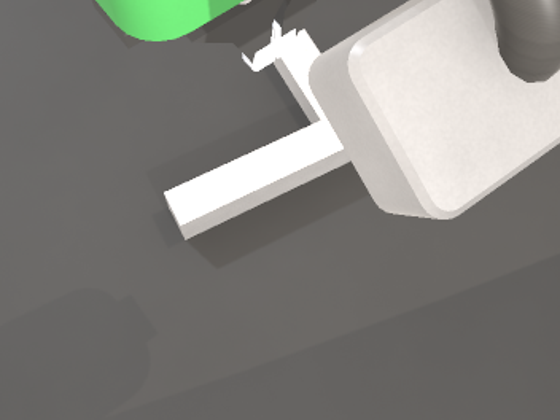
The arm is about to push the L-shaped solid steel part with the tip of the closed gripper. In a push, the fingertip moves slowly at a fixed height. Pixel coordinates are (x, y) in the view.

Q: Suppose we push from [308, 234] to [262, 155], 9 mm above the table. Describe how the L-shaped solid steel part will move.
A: It slides, and turns clockwise by about 10° (seen from above).
